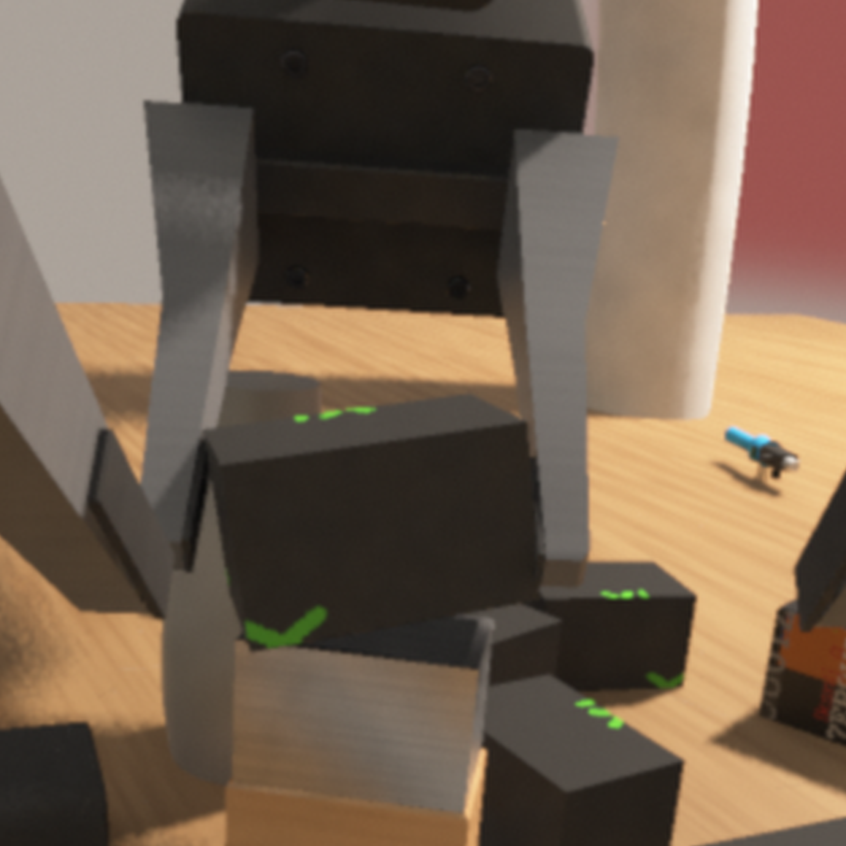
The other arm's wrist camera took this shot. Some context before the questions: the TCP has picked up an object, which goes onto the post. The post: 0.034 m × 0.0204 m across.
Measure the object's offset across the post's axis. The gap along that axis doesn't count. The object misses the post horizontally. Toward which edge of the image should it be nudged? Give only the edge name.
left
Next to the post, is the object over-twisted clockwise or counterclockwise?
counterclockwise
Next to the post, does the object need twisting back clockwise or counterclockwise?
clockwise
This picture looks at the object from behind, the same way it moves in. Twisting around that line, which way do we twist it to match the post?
Clockwise.
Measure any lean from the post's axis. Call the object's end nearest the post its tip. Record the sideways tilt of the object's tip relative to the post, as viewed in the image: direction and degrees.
Right, 10°
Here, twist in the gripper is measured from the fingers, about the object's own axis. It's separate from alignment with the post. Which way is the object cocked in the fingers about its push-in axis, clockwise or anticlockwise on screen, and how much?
anticlockwise, 13°
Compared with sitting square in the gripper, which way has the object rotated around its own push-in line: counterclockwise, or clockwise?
It has rotated counterclockwise, by 13 degrees.
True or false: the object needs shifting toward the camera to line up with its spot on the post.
True
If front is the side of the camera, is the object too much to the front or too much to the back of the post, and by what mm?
Too much to the back, 2.3 mm.
